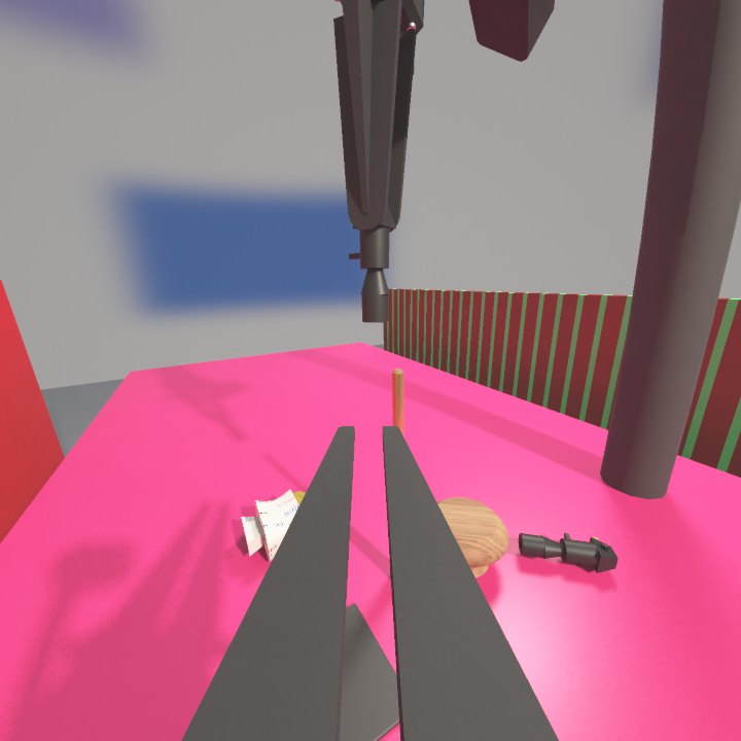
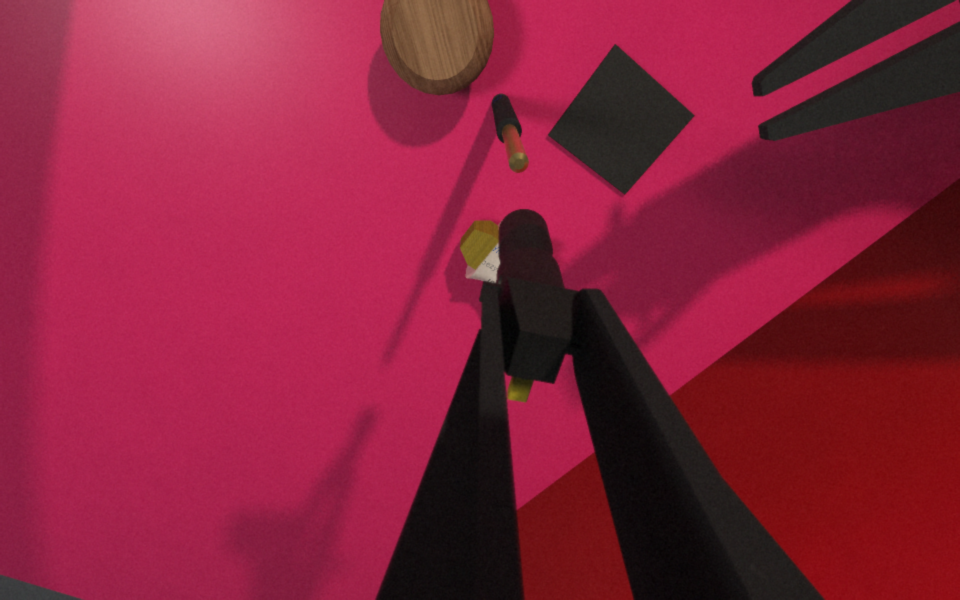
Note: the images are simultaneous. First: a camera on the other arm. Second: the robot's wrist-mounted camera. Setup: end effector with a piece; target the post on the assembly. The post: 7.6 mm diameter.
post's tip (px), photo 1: (397,369)
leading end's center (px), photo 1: (375,321)
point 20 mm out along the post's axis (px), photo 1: (397,338)
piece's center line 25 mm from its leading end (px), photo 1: (374,280)
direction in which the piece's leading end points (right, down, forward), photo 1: [0.01, 0.96, 0.27]
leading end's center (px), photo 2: (523,232)
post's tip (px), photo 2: (519,164)
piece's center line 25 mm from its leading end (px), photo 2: (526,265)
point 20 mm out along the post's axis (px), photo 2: (523,178)
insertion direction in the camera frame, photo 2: [0.00, -0.51, 0.86]
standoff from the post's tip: 30.2 mm
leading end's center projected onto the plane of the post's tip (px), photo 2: (516,203)
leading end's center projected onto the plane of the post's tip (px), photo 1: (376,367)

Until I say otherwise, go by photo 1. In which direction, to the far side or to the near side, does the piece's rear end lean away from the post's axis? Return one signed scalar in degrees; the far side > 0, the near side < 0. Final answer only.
+2

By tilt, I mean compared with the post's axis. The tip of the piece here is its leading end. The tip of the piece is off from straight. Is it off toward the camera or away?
toward

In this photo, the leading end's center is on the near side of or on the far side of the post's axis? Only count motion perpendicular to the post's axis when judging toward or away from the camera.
far side

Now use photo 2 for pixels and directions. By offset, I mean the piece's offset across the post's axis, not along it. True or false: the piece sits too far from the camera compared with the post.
True

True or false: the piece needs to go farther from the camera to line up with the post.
False
